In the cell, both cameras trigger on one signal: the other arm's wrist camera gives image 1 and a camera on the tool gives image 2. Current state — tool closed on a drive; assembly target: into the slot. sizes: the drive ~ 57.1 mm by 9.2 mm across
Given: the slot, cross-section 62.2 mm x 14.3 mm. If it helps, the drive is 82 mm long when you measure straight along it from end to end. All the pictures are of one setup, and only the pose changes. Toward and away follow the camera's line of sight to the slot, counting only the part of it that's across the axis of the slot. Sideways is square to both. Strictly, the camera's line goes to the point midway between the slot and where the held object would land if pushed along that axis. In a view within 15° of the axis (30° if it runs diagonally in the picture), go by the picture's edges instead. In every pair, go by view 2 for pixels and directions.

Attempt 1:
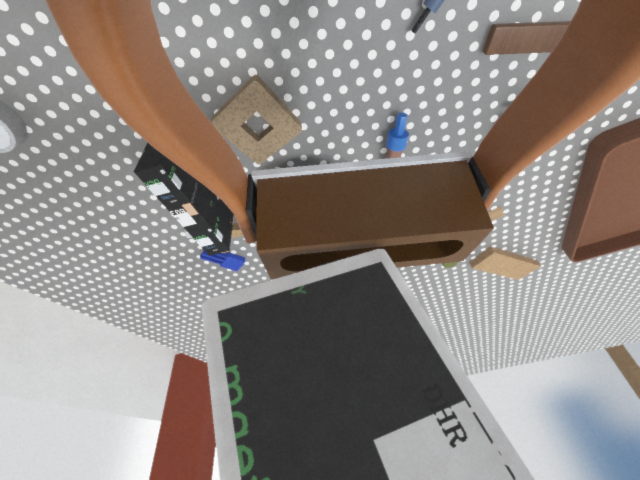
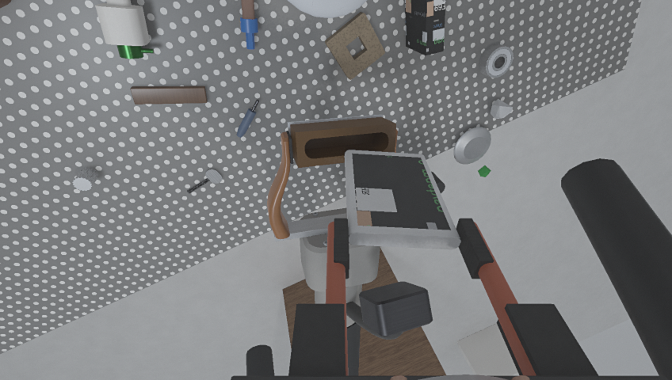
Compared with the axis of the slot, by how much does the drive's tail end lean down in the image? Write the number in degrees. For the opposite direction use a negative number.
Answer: 13.7
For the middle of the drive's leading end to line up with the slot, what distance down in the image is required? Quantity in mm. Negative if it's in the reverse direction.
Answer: -8.0
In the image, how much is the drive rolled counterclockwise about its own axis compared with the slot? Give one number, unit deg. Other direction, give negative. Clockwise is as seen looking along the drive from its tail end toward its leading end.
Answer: -3.9
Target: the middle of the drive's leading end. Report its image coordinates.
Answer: (384, 157)
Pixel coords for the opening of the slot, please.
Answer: (348, 145)
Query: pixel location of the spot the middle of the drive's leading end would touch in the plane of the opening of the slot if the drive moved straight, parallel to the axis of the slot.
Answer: (379, 153)

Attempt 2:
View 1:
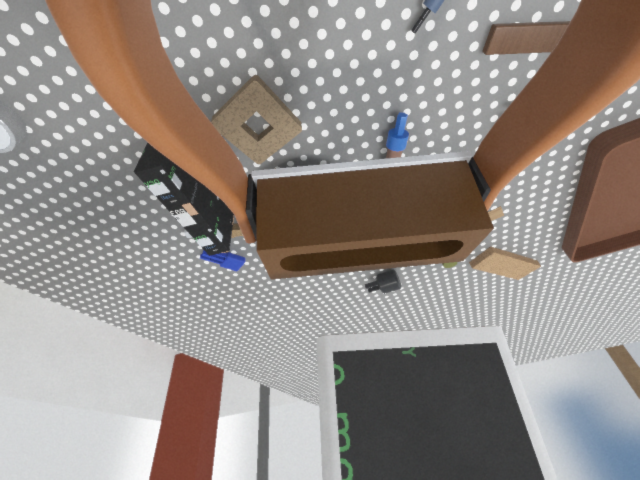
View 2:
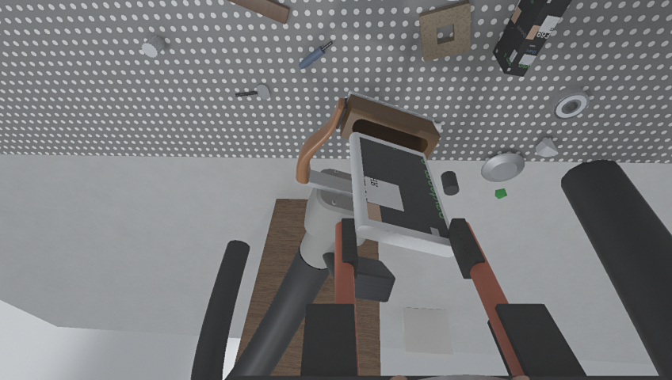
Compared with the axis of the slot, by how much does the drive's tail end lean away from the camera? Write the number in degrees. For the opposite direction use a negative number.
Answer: 5.0
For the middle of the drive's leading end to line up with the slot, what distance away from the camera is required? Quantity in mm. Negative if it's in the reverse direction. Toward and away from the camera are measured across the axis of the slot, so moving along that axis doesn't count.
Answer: 7.2
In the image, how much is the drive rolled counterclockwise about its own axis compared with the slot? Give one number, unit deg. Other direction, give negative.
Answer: -1.4
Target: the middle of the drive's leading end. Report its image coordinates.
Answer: (387, 147)
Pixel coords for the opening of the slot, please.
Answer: (390, 137)
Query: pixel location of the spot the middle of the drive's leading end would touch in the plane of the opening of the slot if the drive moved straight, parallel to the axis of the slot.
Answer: (383, 130)

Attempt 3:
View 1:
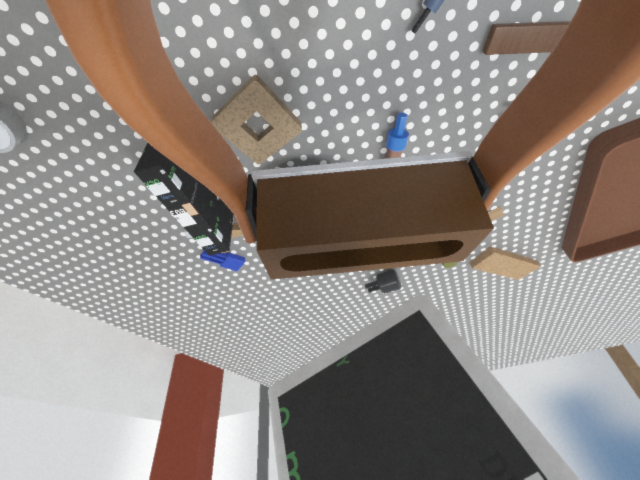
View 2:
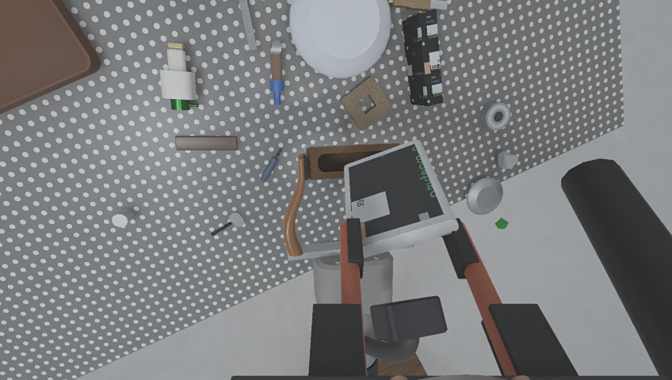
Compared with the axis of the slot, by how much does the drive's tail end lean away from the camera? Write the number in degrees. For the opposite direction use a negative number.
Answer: -9.5
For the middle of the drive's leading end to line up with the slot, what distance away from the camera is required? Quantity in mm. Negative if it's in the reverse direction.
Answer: -11.1
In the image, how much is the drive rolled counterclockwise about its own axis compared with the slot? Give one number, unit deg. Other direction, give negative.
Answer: 23.3
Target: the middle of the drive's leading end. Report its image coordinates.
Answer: (382, 157)
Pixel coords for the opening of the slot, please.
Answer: (356, 161)
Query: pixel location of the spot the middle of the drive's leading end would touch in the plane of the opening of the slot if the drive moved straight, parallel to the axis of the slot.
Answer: (370, 157)

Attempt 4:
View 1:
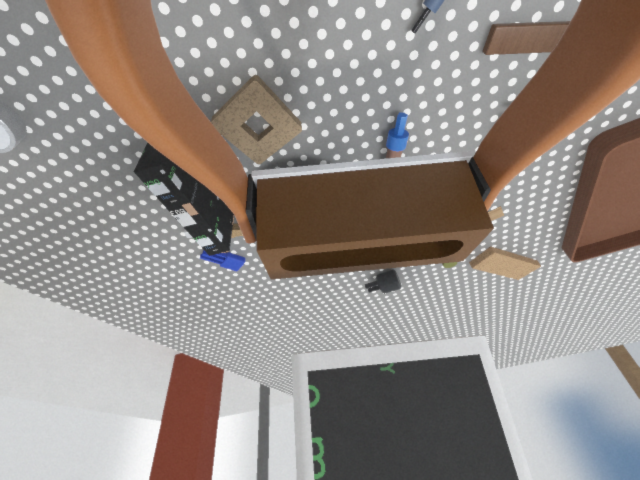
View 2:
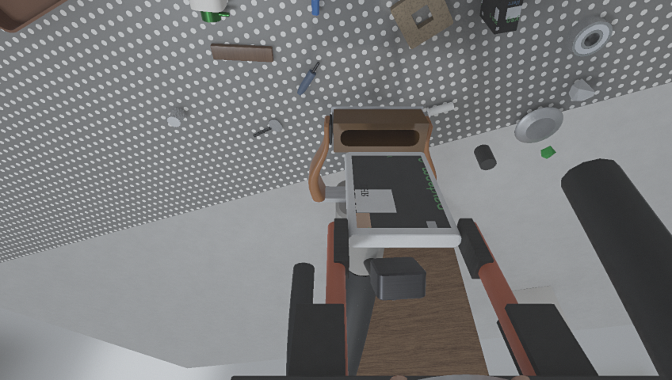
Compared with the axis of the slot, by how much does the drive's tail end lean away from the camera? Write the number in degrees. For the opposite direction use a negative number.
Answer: 0.0
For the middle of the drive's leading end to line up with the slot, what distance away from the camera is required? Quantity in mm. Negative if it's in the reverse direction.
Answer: 0.0
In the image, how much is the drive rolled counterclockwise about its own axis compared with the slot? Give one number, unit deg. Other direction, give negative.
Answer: 0.0
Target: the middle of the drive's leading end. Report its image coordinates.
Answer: (384, 157)
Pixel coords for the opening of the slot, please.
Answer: (379, 138)
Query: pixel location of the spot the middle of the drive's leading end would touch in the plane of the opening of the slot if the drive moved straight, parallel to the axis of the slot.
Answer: (379, 138)

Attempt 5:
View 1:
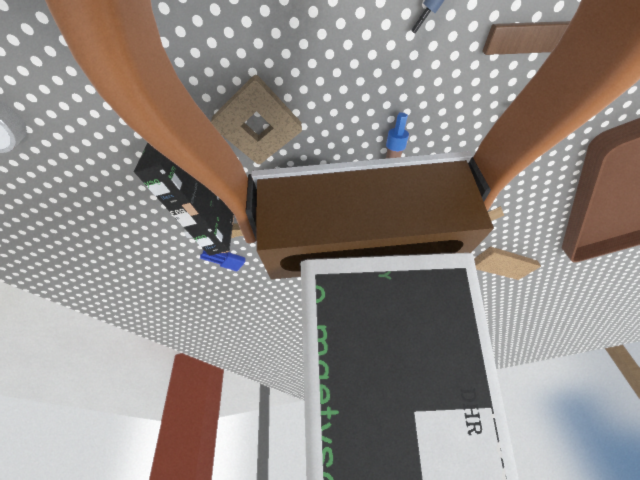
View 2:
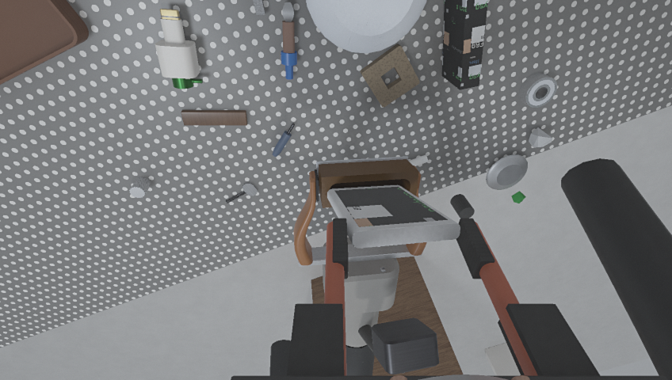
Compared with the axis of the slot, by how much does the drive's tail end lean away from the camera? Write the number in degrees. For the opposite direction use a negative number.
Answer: -7.8
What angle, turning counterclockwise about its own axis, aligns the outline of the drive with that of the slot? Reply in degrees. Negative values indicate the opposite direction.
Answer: 1.4
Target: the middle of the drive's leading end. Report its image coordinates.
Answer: (365, 192)
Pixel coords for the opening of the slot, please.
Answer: (370, 189)
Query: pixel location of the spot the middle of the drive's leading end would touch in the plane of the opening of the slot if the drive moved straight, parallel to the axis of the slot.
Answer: (364, 191)

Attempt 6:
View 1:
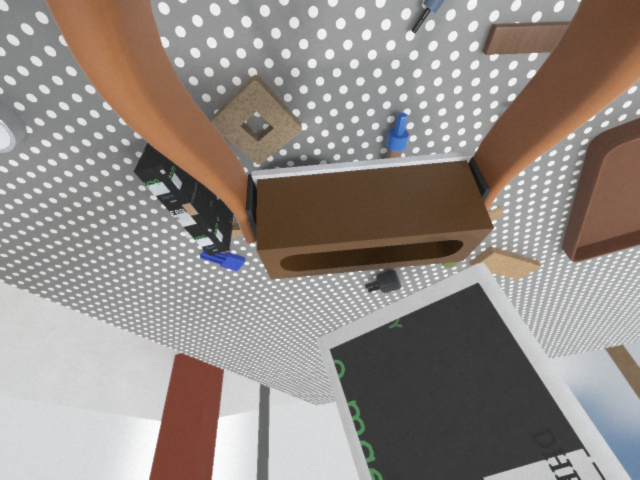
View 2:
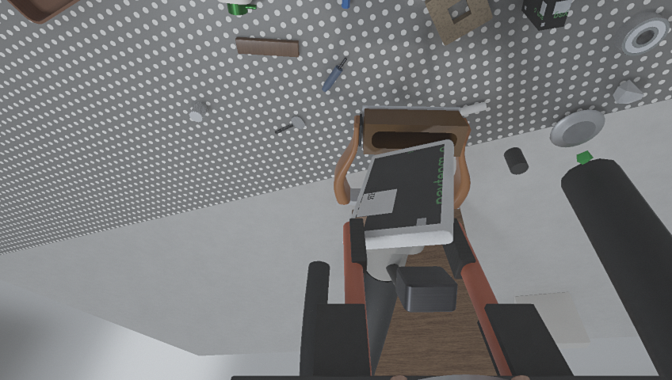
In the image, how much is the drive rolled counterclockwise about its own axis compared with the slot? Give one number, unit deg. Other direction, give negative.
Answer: 24.0
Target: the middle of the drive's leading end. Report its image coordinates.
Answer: (410, 153)
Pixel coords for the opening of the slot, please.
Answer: (413, 140)
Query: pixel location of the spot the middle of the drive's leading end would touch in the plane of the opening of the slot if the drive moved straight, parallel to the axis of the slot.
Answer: (407, 140)
